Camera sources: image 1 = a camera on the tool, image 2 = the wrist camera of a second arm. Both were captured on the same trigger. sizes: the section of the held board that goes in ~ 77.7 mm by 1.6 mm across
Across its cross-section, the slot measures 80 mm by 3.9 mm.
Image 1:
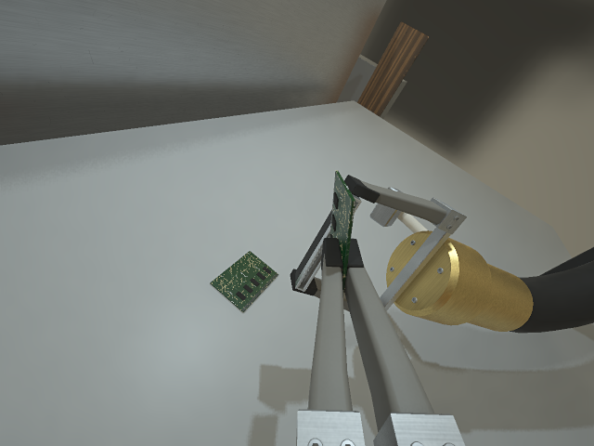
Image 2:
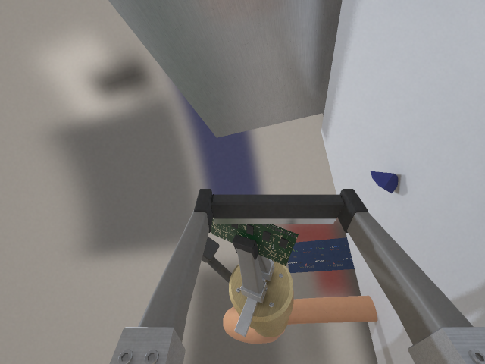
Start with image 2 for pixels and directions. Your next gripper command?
Twist the held board 25 degrees clockwise, as seen from its tail end. Shift the held board 18.9 mm right and 3.0 mm closer to the camera. Then slide it straight in.

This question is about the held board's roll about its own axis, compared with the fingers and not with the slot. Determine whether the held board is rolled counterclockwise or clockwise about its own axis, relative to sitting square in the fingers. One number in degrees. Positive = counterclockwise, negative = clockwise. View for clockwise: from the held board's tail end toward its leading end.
0
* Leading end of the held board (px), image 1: [331, 227]
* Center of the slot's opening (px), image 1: [325, 248]
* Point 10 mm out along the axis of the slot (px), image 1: [326, 255]
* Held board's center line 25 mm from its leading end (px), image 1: [336, 246]
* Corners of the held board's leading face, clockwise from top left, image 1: [335, 173], [337, 173], [328, 273], [326, 273]
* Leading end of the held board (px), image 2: [247, 215]
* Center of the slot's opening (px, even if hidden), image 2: [273, 219]
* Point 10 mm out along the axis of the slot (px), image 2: [271, 226]
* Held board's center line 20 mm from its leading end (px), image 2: [247, 229]
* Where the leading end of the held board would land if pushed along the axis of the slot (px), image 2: [248, 212]
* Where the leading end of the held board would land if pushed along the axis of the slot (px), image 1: [330, 224]

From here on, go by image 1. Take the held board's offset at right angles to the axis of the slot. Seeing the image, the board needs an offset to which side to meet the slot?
The left

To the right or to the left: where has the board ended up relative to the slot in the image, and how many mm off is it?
To the right, 6.9 mm
